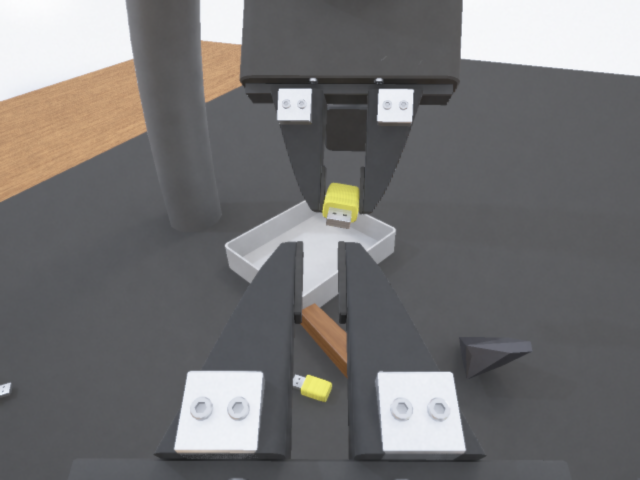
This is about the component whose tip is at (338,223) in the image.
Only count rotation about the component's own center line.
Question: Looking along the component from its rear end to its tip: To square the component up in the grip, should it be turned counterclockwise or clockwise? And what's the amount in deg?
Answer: 9° clockwise
